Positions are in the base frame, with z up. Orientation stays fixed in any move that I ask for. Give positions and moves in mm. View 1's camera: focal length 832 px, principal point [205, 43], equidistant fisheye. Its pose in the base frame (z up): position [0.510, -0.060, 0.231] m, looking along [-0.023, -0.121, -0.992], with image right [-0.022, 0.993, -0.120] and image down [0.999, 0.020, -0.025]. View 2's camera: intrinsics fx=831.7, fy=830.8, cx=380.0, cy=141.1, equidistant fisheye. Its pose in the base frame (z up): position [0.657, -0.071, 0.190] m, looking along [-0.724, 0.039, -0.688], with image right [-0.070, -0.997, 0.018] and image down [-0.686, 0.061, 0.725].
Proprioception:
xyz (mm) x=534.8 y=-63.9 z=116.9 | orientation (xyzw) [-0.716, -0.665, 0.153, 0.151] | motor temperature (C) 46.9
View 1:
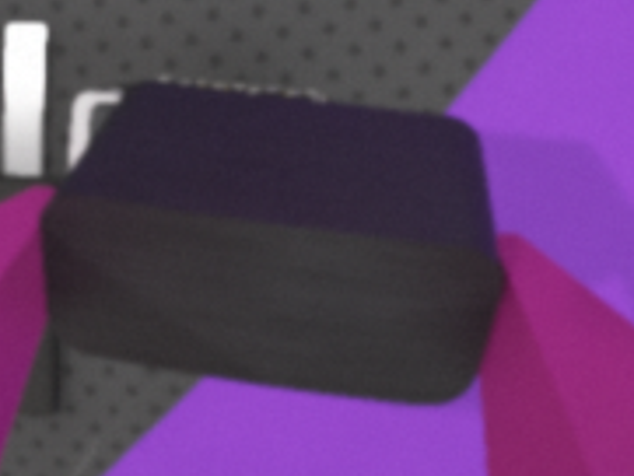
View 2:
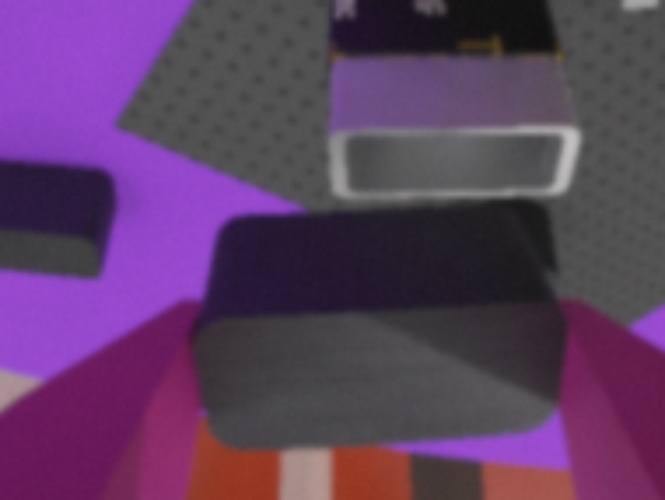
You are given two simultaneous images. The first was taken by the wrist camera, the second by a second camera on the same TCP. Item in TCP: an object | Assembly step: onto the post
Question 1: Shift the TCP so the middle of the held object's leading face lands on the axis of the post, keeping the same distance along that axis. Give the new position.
x=535.9 y=-81.8 z=116.9
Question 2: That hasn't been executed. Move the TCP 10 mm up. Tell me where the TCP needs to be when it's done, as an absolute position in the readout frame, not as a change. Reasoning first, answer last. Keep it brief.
Now at x=534.8 y=-63.9 z=116.9
Move by x=0.0 y=0.0 z=10.0
x: 534.8 + 0.0 = 534.8
y: -63.9 + 0.0 = -63.9
z: 116.9 + 10.0 = 126.9
So: x=534.8 y=-63.9 z=126.9
